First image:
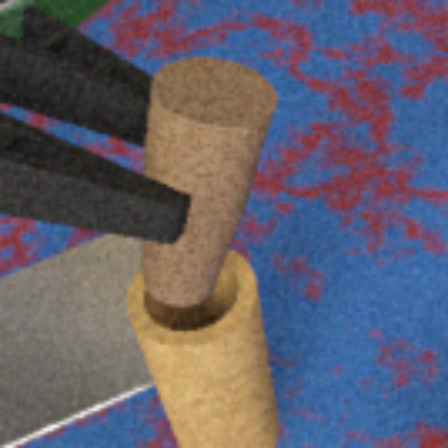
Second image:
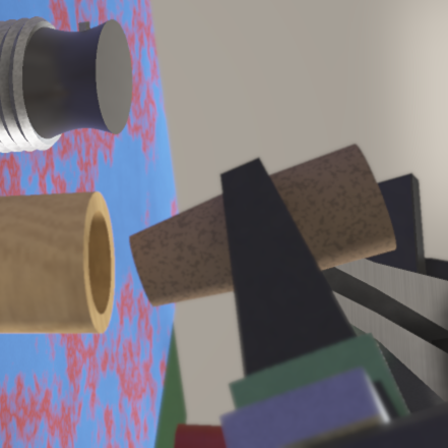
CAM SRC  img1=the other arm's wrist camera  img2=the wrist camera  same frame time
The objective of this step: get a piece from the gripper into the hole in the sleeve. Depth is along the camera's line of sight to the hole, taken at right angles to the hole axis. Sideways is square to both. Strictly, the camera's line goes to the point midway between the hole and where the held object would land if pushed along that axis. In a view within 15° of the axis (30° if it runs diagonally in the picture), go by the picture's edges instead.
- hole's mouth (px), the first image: [190, 292]
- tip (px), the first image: [179, 278]
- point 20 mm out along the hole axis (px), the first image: [172, 221]
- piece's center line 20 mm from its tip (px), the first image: [193, 197]
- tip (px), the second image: [141, 271]
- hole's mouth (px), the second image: [100, 262]
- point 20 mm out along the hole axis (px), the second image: [211, 259]
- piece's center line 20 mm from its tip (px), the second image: [249, 236]
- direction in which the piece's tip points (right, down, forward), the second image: [-0.91, 0.33, 0.25]
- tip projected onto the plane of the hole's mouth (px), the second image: [103, 271]
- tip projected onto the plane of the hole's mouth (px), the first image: [185, 302]
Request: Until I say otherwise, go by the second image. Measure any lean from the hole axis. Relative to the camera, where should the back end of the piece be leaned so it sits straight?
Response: Toward the camera
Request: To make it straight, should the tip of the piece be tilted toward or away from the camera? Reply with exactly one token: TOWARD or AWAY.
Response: AWAY
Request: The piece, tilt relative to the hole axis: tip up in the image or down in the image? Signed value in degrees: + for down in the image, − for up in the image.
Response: 16.7
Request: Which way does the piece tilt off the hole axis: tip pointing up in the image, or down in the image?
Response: down
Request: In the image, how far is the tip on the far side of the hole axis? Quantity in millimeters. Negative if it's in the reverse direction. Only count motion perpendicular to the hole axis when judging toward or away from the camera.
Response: 2.0
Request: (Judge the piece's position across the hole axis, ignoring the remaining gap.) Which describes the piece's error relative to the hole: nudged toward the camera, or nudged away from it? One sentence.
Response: It's nudged away from the camera.
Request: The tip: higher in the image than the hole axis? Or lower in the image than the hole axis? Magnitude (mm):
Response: lower, 1.8 mm
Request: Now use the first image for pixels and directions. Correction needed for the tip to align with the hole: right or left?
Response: right
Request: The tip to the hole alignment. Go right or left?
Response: right
